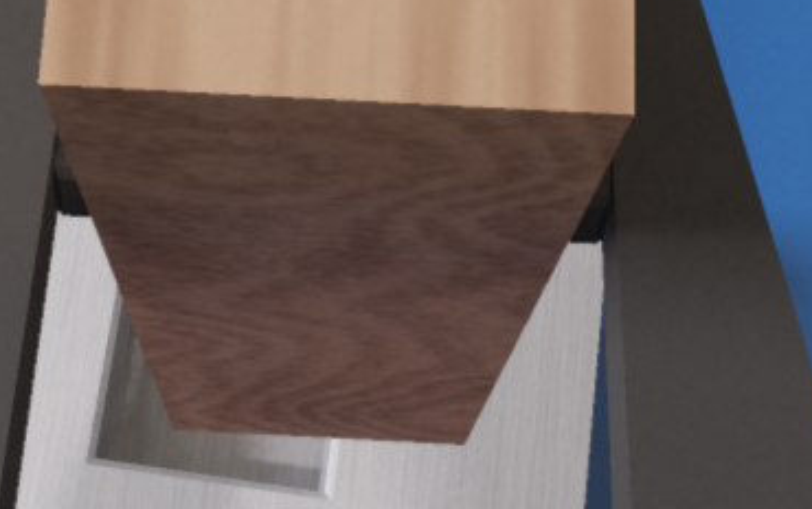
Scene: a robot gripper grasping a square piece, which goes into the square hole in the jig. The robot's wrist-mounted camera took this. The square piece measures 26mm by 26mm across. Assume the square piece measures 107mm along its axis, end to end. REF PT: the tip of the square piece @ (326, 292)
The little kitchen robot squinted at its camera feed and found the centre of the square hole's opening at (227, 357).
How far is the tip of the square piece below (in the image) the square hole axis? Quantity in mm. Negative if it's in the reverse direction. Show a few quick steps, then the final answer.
Lower end at (326, 292), square hole at (227, 357)
Gap along the axis ≈ 60.3 mm
Pushed straight in, it lands at (300, 391)
Its miss has a component of 33.2 px toward the bottom of the picture
Scale that way ≈ 8.64 px/mm
Offset = 33.2 / 8.64 = 3.8 mm
Answer: +3.8
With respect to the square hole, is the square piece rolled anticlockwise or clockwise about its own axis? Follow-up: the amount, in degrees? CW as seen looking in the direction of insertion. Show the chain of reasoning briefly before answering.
Across its lower end, its midline runs from (184, 284) to (467, 299)
Matched to the square hole, that would run from (186, 272) to (467, 311)
So it's rolled about 5° anticlockwise
Answer: Anticlockwise, 5°
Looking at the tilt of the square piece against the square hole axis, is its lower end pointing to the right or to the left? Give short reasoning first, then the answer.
Lower end at (326, 292)
50 mm back along its center line: (333, 149)
If it were straight, that would be at (361, 154)
The difference has a component of 27.7 px to the left
At about 14.25 px/mm, that's 27.7 / 14.25 = 1.9 mm
Its top leans asin(1.9 / 50) = 2° that way, so its lower end points to the right
Answer: Right
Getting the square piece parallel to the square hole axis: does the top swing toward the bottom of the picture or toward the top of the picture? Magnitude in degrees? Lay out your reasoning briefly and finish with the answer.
Lower end at (326, 292)
50 mm back along its center line: (333, 149)
If it were straight, that would be at (361, 154)
The difference has a component of 4.8 px toward the top of the picture
At about 13.94 px/mm, that's 4.8 / 13.94 = 0.3 mm
Its top leans asin(0.3 / 50) = 0° that way
Answer: 0°
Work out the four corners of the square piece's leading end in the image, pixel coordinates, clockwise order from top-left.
(195, 146), (471, 161), (464, 445), (173, 429)
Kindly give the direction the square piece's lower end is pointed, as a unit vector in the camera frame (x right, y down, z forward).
[-0.01, 0.39, 0.92]
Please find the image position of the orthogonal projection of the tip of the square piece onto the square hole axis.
(231, 249)
